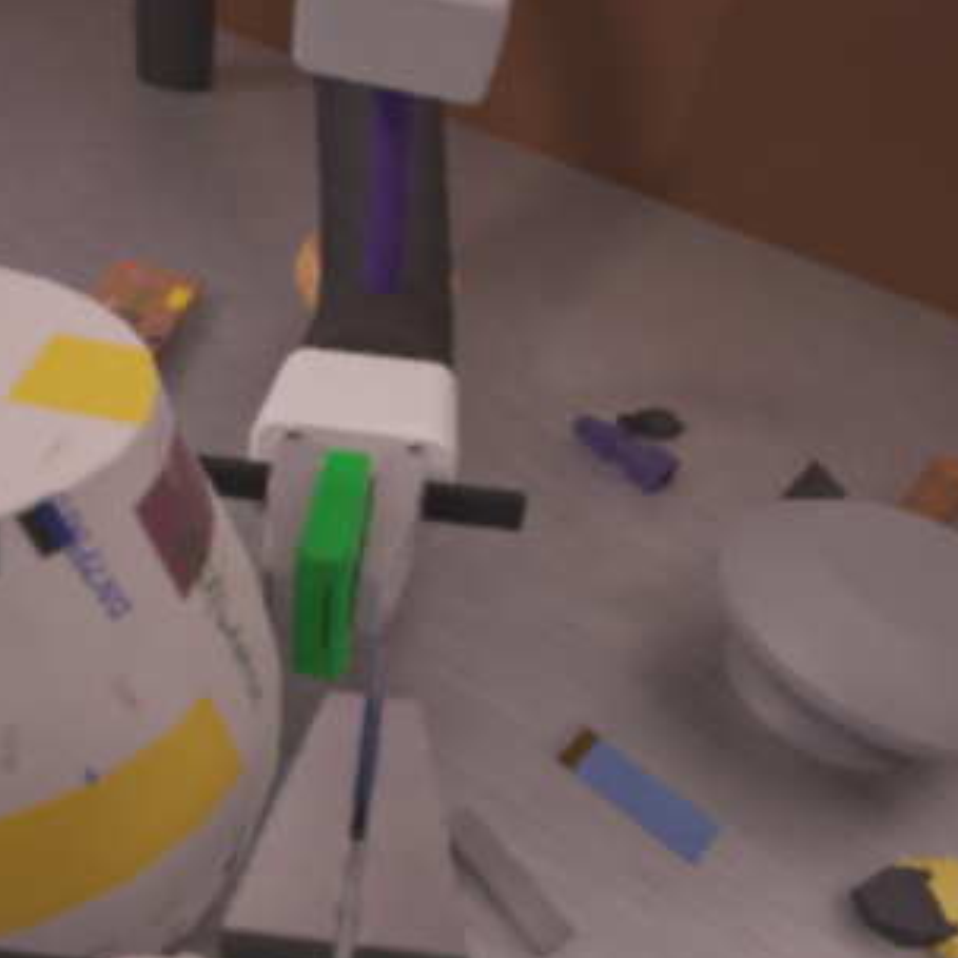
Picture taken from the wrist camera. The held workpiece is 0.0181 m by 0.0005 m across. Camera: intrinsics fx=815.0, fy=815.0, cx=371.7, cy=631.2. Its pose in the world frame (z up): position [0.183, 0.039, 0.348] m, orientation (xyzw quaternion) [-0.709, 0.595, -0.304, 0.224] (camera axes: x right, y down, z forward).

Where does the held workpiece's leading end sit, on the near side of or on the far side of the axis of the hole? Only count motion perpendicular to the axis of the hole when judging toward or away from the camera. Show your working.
Tip at (381, 634), hole at (325, 619)
Gap along the axis ≈ 12.0 mm
Pushed straight in, it lands at (385, 601)
Its miss has a component of 27.6 px to the near side
Scale that way ≈ 3.68 px/mm
Offset = 27.6 / 3.68 = 7.5 mm
=> near side
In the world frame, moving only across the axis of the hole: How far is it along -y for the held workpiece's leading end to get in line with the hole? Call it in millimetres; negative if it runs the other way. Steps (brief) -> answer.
Move right ≈ -12.4 mm, along [0.00, -1.00, 0.03]
Move to the far side ≈ 7.5 mm, along [-0.15, -0.03, -0.99]
y: -12.4 × -1.0 + 7.5 × -0.03 = 12.2 mm
=> -12.2
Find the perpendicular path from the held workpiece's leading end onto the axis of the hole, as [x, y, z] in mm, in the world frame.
[-1.2, 12.1, -7.8]
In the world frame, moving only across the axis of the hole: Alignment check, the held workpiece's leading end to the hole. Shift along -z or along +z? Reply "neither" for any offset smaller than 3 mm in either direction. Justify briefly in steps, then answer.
Move right ≈ -12.4 mm, along [0.00, -1.00, 0.03]
Move to the far side ≈ 7.5 mm, along [-0.15, -0.03, -0.99]
z: -12.4 × 0.03 + 7.5 × -0.99 = -7.8 mm
=> -z
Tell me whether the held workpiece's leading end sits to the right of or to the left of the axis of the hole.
right
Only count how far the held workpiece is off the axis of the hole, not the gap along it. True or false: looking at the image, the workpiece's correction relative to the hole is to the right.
False
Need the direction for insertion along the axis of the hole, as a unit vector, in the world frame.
[0.99, 0.00, -0.15]
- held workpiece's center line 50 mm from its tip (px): (359, 825)
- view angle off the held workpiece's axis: 37 deg
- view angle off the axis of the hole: 37 deg
